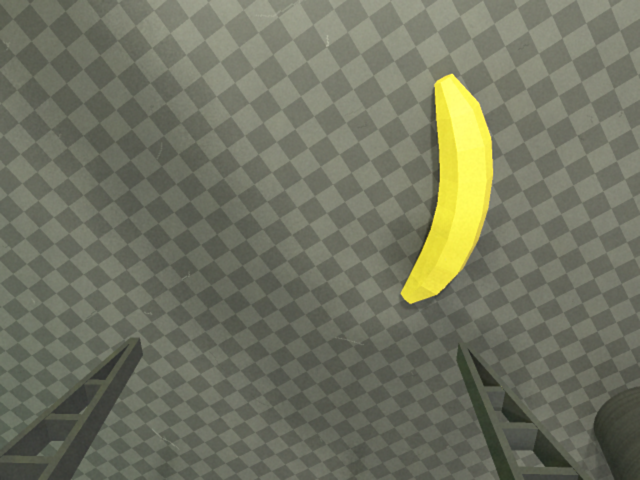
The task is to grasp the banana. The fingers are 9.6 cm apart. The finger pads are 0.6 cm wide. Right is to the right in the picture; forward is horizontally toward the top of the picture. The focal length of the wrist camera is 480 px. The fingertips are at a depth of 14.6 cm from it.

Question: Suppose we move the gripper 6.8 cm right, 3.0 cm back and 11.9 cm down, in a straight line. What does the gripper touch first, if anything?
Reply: Nothing

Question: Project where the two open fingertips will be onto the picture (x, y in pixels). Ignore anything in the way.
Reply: (349, 264) and (524, 266)

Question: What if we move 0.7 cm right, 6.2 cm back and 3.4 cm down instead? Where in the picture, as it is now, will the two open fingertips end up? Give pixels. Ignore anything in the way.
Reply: (209, 421) and (438, 425)

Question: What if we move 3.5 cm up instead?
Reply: (87, 434) and (492, 443)
